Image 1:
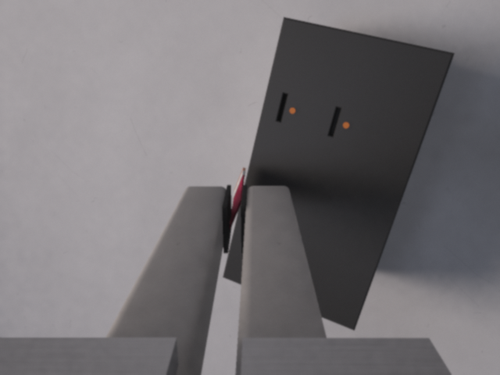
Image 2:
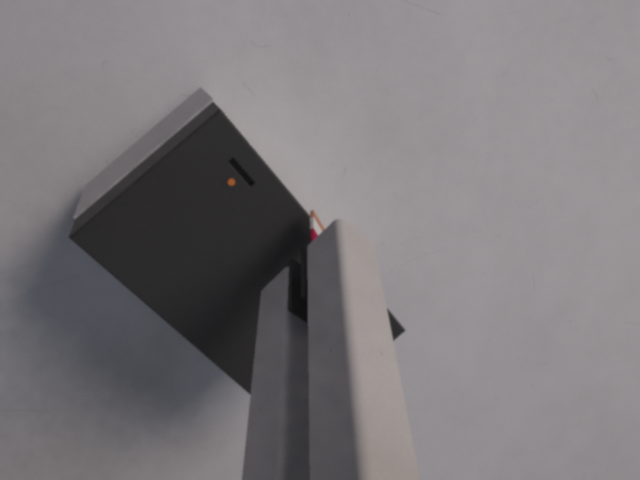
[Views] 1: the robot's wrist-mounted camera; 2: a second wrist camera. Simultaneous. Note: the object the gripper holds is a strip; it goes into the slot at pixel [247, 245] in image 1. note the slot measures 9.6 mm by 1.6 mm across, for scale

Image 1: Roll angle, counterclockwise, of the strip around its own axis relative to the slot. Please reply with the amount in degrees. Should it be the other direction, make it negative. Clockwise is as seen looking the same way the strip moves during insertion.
-8
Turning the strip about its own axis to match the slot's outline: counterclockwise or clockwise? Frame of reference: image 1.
Counterclockwise
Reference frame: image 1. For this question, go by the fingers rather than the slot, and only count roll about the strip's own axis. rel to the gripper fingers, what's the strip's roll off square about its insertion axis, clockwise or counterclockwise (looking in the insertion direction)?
clockwise
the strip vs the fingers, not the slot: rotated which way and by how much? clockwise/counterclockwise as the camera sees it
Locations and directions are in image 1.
clockwise, 22°
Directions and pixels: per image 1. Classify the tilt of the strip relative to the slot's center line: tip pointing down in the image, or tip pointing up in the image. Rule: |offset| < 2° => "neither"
Up
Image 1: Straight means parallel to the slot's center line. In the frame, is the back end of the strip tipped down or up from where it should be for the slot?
down
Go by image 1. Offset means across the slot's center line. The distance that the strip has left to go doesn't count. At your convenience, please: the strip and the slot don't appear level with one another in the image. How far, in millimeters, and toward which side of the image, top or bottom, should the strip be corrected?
Toward the bottom, 27 mm
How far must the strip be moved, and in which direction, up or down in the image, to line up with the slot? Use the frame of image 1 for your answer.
27 mm down
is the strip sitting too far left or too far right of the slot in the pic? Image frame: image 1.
too far left
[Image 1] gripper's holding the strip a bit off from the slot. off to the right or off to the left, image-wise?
to the left
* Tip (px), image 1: (240, 179)
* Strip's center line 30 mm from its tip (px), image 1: (236, 207)
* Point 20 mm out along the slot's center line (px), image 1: (227, 265)
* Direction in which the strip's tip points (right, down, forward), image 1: [0.01, -0.30, 0.95]
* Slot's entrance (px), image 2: (241, 172)
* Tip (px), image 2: (318, 221)
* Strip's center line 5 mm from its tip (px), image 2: (319, 230)
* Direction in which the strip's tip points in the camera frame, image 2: [-0.03, -0.55, 0.83]
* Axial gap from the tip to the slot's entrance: 4 mm
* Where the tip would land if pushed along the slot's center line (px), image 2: (315, 218)
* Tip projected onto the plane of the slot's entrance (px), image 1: (243, 177)
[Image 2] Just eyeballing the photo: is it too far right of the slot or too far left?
It's too far right.
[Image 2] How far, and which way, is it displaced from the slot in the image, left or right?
22 mm right
